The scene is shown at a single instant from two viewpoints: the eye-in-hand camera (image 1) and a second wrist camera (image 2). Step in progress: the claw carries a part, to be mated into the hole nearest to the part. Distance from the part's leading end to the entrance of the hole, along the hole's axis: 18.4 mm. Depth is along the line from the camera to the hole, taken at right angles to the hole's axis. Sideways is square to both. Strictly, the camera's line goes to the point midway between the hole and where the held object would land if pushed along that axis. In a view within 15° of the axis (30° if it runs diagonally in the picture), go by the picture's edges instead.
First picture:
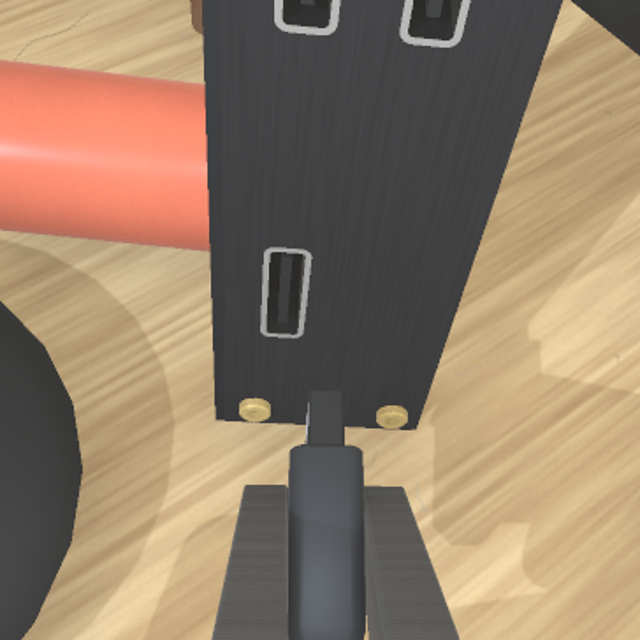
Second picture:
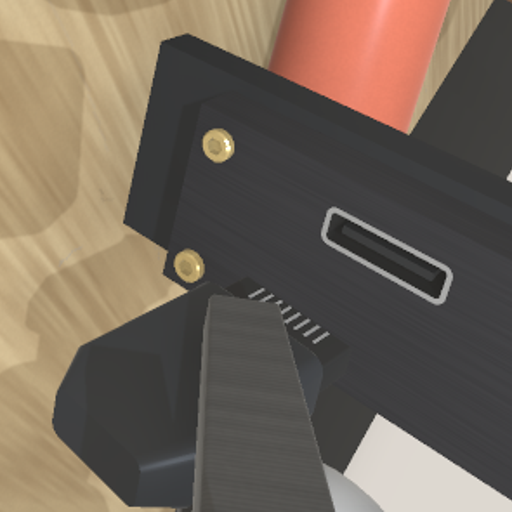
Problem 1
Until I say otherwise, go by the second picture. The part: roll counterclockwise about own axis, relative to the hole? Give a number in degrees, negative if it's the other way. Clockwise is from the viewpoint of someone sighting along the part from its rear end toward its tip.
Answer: 2

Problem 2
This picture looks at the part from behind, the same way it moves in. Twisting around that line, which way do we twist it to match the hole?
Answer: Clockwise.

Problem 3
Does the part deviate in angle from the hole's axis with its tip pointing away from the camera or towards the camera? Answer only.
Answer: towards

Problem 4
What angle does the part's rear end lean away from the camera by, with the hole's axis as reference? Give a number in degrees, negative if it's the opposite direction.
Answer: 4

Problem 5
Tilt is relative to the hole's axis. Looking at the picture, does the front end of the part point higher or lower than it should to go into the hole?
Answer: lower

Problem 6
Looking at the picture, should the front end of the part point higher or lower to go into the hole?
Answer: higher

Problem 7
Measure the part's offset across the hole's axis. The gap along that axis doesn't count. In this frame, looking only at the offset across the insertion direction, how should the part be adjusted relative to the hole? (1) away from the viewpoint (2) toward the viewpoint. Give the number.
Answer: 2

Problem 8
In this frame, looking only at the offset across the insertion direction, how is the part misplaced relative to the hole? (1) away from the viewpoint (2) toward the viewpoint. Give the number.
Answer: 1
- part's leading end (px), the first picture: (323,416)
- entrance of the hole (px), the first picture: (284,295)
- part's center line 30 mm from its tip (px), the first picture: (323,621)
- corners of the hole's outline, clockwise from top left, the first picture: (270,251), (306,253), (297,334), (265,332)
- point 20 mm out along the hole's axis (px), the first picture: (280,408)
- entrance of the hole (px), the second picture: (384,254)
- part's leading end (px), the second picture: (294,323)
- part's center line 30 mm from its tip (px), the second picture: (148,412)
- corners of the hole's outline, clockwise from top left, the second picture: (333,211), (448,272), (438,300), (325,237)
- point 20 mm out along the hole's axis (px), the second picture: (325,306)
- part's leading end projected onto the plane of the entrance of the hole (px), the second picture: (349,274)
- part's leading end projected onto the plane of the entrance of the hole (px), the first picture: (324,315)
